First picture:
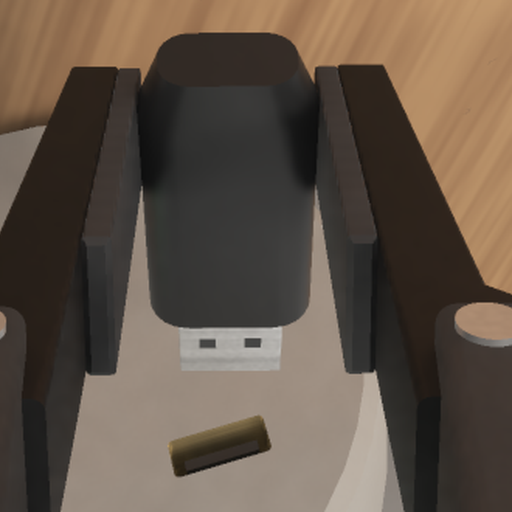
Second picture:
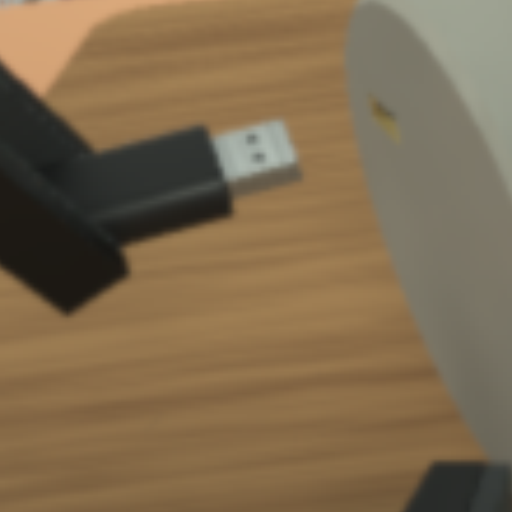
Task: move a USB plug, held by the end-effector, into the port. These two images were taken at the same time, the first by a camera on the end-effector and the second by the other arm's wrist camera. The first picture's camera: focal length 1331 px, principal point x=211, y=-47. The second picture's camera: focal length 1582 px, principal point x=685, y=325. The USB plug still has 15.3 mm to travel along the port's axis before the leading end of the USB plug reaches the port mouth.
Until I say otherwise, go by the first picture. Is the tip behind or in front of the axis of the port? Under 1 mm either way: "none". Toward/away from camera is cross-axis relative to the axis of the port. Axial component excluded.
Behind
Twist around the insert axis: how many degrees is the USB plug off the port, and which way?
13°, clockwise
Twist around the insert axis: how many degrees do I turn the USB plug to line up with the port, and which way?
13°, counterclockwise
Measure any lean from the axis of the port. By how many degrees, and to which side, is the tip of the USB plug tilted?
7° to the left
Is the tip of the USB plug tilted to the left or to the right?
The tip is tilted to the left.
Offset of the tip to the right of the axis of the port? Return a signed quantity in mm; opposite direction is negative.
4
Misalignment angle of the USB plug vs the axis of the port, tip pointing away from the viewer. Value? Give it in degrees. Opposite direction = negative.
0
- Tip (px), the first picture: x=230, y=355
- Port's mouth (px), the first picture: x=219, y=445
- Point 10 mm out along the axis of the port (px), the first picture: x=208, y=403
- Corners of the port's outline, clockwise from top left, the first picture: x=166, y=442, x=261, y=413, x=272, y=449, x=175, y=478
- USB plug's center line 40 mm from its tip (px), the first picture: x=228, y=122
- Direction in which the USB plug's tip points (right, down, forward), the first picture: [0.01, 0.78, 0.62]
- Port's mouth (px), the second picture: x=383, y=118
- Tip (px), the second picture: x=292, y=149
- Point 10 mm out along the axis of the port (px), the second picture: x=327, y=136
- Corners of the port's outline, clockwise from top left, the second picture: x=367, y=91, x=393, y=116, x=400, y=144, x=374, y=119
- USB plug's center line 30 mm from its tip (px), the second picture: x=109, y=199
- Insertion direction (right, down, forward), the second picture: [0.86, -0.36, 0.36]
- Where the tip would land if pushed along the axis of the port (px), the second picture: x=378, y=120
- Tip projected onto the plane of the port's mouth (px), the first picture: x=246, y=423
